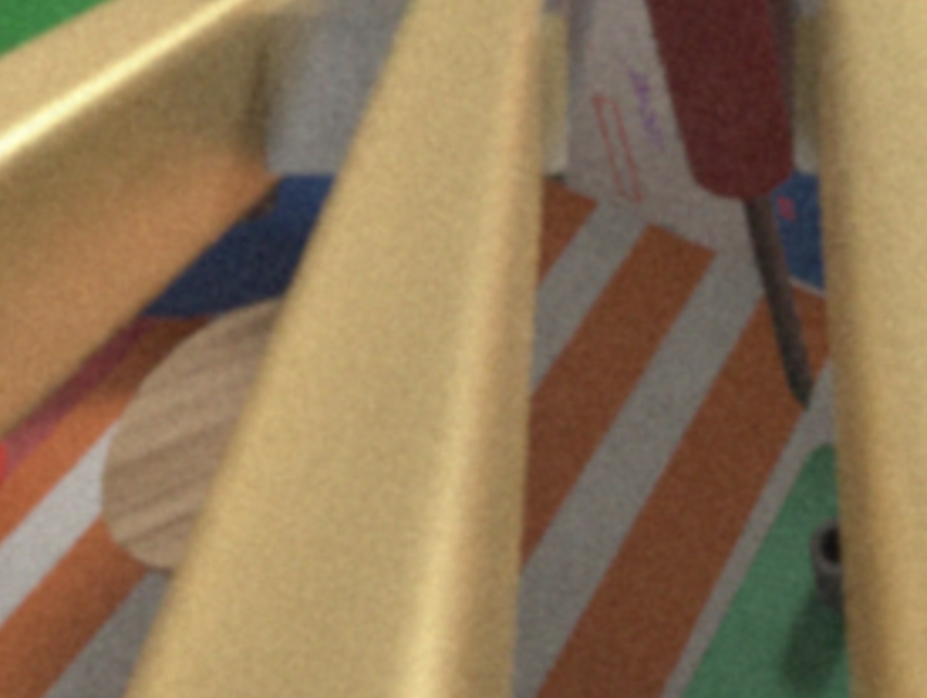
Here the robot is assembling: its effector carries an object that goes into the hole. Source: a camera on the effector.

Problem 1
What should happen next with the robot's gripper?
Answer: It's lined up and straight, so slide it straight in.
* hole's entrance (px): [835, 546]
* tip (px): [806, 409]
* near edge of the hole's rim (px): [839, 564]
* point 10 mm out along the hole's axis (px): [824, 493]
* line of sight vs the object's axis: 34°
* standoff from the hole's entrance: 2.52 cm
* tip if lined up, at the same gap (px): [806, 407]
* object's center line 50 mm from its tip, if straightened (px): [735, 74]
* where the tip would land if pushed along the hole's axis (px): [835, 547]
